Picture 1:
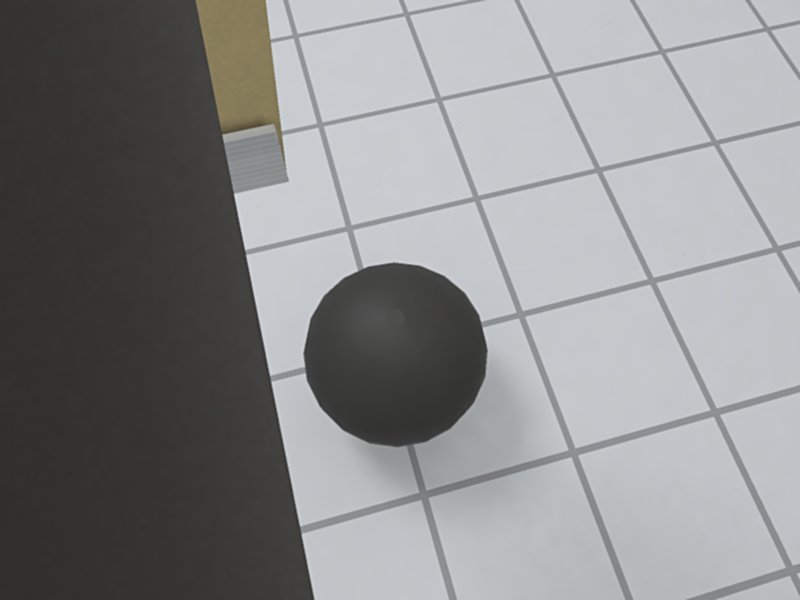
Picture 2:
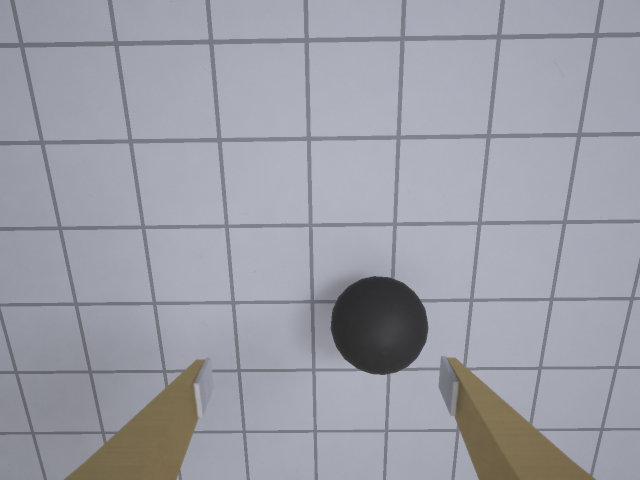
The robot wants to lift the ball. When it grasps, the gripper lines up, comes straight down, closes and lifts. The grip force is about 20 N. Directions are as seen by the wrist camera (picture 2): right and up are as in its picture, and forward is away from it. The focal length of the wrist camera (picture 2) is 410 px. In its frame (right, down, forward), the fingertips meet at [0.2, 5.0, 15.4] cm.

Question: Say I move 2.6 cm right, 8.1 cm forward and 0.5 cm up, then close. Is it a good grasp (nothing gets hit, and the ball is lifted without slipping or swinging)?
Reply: Yes.

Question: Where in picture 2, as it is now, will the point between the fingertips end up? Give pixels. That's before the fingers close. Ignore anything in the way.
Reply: [368, 317]

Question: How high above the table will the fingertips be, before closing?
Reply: 3.1 cm
